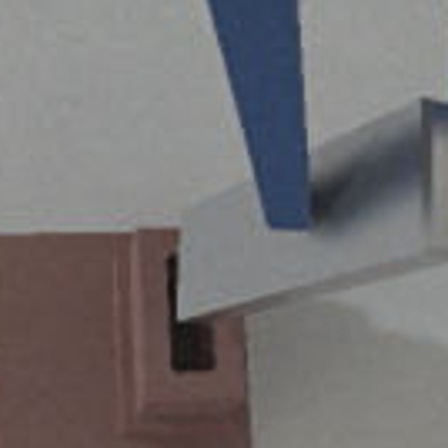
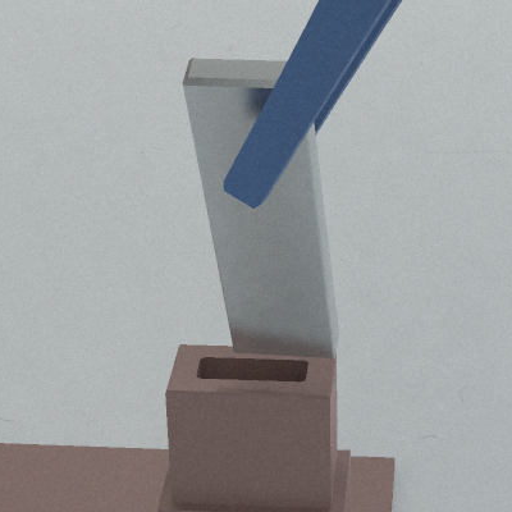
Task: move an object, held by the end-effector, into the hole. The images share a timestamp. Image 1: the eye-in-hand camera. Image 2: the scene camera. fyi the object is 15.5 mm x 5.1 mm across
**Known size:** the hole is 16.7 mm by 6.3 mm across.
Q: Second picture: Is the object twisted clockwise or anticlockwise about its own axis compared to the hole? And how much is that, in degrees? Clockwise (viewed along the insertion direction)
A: Clockwise, 5 degrees
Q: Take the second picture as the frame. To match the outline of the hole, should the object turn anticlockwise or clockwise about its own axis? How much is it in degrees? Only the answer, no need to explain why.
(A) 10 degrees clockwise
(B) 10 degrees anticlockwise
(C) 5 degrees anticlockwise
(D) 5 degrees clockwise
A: C
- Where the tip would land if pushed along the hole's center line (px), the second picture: (287, 370)
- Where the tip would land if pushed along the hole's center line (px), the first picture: (190, 275)
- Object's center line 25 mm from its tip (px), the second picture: (269, 232)
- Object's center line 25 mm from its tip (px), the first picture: (286, 234)
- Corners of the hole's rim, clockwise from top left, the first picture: (165, 254), (210, 253), (217, 371), (171, 373)
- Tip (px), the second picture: (287, 345)
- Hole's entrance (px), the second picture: (252, 369)
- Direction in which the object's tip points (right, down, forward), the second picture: [0.10, 0.65, 0.76]
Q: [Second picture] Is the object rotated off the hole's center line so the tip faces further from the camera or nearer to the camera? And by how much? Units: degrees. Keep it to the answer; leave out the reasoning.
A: Further, 20 degrees
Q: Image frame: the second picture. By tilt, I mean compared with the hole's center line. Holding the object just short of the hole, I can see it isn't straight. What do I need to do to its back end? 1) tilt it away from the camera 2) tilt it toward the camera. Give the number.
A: 1
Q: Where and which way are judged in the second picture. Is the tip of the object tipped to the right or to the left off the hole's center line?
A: Right
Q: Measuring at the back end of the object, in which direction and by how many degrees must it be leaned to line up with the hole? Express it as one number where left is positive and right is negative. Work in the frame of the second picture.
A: -5°
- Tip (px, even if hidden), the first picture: (193, 268)
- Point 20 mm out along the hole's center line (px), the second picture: (248, 252)
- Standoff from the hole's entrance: 4.4 mm
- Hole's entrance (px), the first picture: (191, 312)
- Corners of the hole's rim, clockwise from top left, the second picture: (200, 356), (308, 360), (305, 382), (195, 378)
